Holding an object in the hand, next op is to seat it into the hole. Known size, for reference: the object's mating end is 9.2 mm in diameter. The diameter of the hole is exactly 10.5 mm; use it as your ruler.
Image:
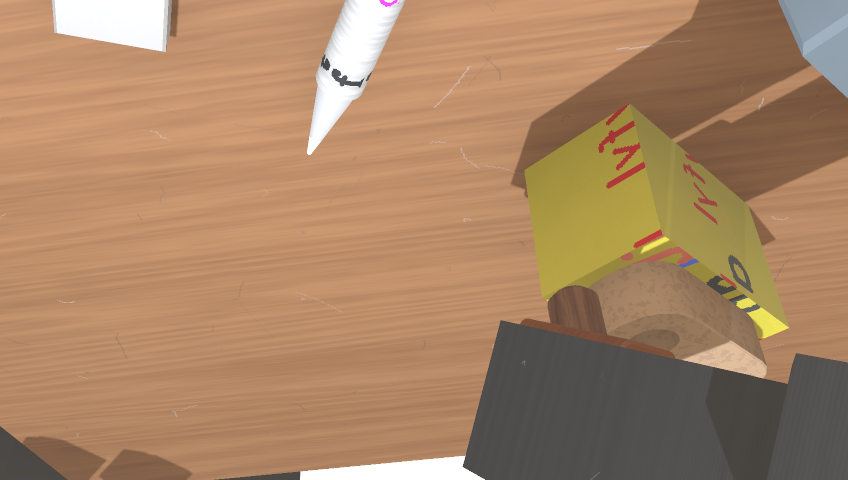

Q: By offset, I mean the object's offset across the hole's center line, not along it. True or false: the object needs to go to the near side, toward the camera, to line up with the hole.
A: False
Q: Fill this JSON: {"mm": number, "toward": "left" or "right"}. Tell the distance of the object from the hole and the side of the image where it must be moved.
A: {"mm": 13, "toward": "right"}
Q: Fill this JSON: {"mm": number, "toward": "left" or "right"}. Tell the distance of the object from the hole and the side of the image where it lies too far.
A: {"mm": 13, "toward": "left"}
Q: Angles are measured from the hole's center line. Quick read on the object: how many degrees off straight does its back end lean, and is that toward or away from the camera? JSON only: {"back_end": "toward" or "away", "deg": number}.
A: {"back_end": "toward", "deg": 2.4}
